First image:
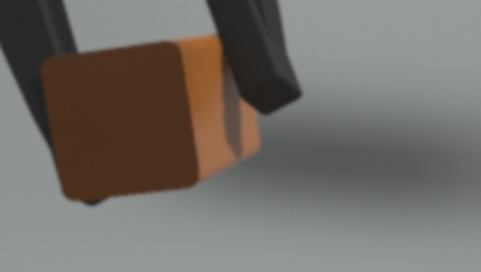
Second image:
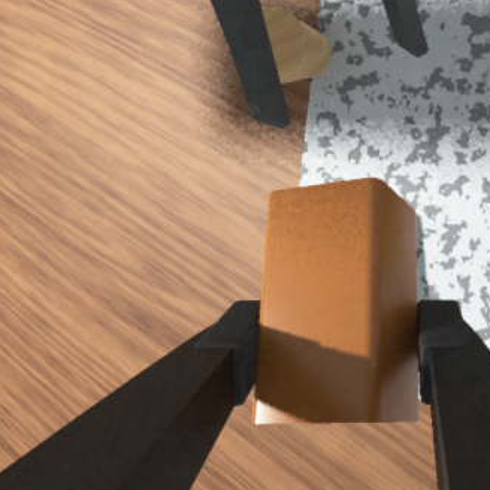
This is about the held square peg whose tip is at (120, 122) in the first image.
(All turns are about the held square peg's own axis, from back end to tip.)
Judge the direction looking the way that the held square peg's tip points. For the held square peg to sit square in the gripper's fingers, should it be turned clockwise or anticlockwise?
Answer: Clockwise
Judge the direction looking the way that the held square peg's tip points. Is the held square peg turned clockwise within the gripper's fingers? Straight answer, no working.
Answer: No
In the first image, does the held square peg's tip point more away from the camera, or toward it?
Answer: Toward
